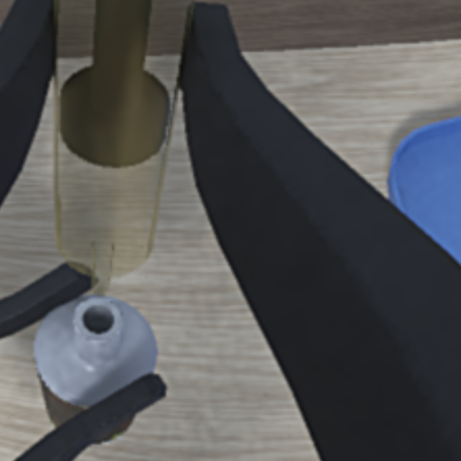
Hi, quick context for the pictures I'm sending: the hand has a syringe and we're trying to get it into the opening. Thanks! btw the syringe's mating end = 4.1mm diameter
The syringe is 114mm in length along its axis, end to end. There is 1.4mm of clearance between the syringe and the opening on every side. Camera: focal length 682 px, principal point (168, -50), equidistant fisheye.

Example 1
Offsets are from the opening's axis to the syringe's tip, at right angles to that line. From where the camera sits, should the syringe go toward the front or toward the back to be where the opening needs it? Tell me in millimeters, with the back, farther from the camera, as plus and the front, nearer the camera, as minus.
-5 mm
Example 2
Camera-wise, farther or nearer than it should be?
Farther
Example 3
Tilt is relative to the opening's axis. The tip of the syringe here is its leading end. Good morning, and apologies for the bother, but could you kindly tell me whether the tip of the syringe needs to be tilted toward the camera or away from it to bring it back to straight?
Away
